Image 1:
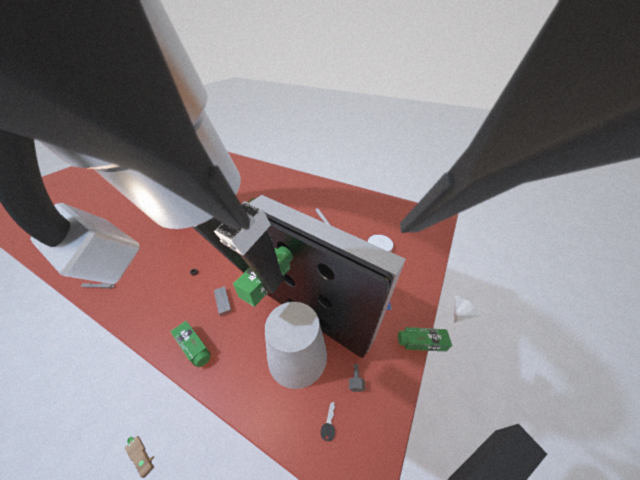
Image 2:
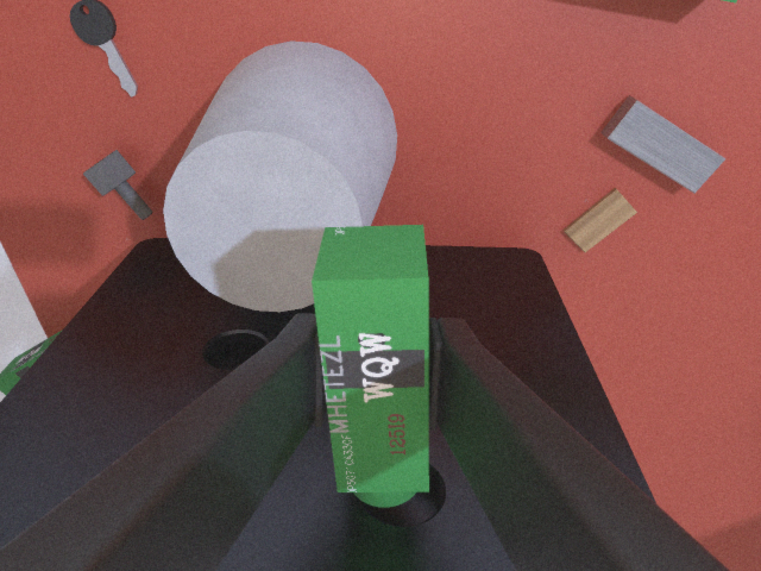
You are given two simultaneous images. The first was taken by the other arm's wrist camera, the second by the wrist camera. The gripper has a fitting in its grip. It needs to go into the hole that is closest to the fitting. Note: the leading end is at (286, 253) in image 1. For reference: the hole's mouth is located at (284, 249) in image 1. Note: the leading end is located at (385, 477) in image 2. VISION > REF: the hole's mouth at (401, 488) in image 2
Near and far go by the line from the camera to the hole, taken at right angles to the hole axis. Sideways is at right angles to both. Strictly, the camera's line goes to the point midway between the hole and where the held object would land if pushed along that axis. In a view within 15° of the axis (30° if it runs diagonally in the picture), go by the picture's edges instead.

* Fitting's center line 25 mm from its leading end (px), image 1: (273, 266)
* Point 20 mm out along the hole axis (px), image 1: (272, 259)
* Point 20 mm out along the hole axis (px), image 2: (404, 437)
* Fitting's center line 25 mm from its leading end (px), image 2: (381, 411)
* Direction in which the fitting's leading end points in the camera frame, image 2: [0.04, 0.86, 0.51]
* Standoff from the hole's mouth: 2.0 mm
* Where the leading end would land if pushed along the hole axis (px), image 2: (385, 482)
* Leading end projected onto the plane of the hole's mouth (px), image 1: (287, 252)

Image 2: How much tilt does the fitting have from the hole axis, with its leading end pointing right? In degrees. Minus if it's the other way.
4

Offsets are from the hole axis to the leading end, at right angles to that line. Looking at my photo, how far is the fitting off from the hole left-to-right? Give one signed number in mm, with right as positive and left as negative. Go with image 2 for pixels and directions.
-4.8 mm

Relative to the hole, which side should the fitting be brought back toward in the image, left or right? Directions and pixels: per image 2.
Right

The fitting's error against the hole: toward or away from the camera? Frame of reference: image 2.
Away

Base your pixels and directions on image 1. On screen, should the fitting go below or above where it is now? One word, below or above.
above
